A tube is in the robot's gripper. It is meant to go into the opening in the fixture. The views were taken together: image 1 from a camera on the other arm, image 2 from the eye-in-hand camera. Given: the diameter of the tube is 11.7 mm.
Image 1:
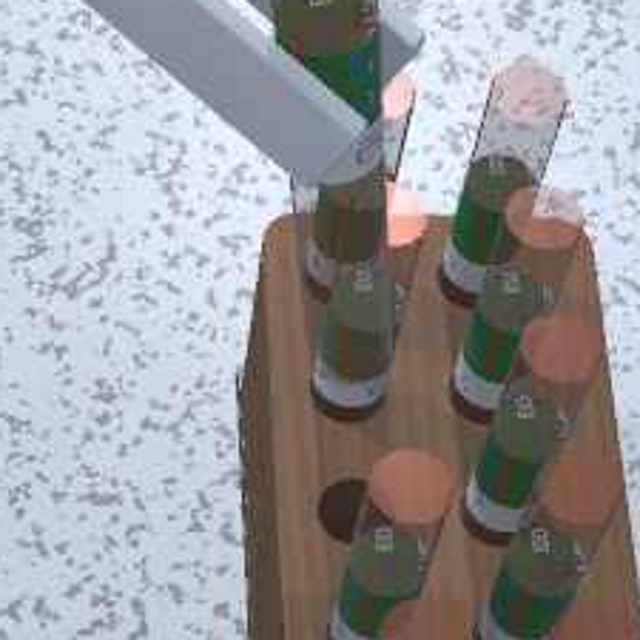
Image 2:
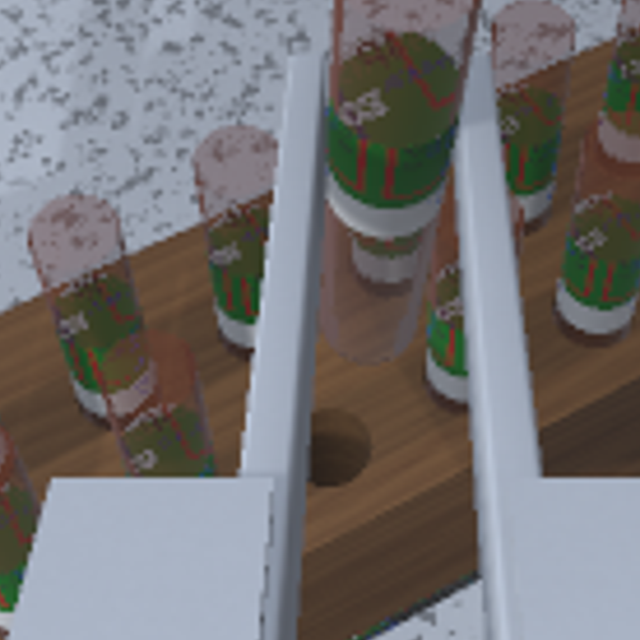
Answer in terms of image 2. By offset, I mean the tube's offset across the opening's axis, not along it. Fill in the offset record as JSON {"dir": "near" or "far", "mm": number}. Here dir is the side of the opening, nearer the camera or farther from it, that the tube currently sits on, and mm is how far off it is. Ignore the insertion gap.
{"dir": "near", "mm": 5.3}
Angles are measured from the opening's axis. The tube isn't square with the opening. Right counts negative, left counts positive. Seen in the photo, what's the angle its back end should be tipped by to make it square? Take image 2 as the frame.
2°
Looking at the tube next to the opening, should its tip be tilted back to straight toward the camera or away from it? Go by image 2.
Its tip should be tilted back toward the camera.
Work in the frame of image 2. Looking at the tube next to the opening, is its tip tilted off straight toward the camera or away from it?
Its tip is tilted off away from the camera.
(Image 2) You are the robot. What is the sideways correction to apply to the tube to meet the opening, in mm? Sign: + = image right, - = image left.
-5.9 mm
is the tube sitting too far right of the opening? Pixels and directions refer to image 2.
yes
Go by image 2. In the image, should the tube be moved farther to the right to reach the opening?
No
